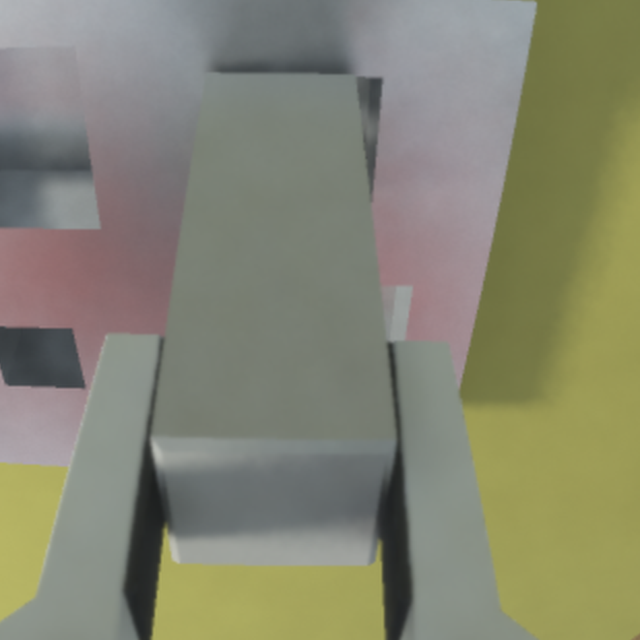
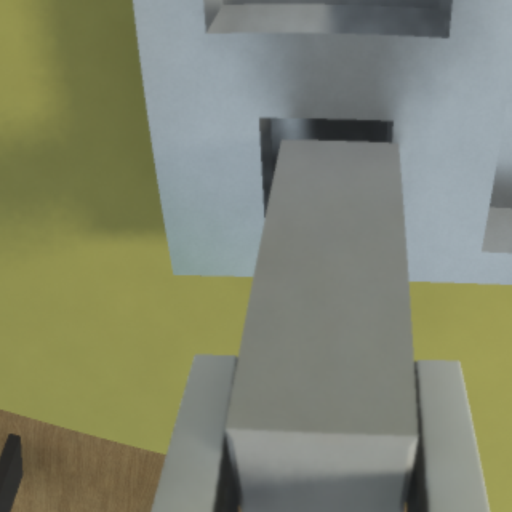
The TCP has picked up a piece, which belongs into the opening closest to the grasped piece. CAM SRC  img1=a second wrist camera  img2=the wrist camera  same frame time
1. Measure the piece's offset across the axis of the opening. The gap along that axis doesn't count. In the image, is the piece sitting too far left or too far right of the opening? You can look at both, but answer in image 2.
Right
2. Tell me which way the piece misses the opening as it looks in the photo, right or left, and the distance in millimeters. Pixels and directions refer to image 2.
Right, 3.6 millimeters
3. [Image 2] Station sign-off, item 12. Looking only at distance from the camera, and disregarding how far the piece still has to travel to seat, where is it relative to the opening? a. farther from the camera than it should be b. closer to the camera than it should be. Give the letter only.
a
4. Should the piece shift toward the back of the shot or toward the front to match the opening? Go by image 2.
Toward the front
